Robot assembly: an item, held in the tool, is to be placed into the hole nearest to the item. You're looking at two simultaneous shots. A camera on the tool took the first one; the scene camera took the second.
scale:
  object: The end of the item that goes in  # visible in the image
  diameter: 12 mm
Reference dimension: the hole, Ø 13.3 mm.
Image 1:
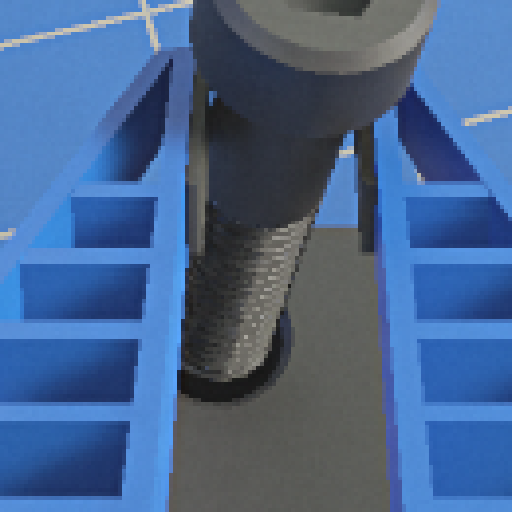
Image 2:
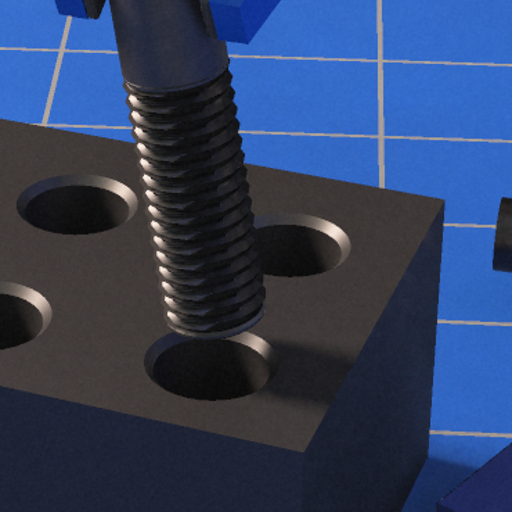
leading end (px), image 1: (215, 327)
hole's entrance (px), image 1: (217, 337)
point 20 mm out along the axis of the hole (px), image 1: (211, 244)
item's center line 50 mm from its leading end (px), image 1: (298, 54)
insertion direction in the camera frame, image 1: [0.00, 0.60, 0.80]
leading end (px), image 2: (216, 315)
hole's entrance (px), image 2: (211, 362)
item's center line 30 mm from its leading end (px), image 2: (176, 75)
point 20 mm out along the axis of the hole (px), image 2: (213, 209)
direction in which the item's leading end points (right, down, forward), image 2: [0.16, 0.88, 0.44]
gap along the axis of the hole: 5.4 mm
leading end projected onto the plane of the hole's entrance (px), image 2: (216, 355)
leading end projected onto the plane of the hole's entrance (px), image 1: (217, 351)
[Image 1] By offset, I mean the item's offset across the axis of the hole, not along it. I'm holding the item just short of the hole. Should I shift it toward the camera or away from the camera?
I should shift it away from the camera.
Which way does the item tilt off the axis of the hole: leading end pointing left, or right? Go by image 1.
left
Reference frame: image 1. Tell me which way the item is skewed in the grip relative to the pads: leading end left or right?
left
